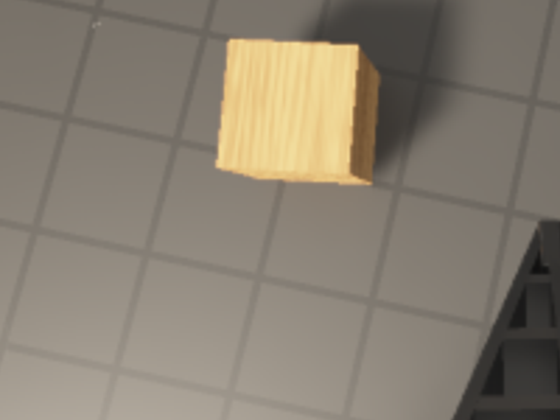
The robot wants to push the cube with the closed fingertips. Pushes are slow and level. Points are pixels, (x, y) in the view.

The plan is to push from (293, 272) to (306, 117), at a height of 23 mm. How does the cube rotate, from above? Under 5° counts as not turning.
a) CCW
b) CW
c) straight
c
